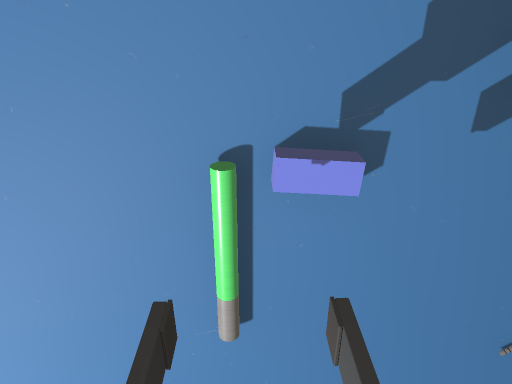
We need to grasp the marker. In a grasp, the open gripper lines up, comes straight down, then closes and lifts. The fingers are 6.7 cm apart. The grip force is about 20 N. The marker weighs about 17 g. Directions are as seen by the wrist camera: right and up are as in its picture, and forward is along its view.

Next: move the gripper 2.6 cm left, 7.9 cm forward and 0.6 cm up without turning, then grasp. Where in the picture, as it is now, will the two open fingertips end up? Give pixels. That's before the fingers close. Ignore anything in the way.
(162, 266) and (264, 264)

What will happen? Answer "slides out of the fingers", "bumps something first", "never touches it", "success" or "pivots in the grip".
never touches it
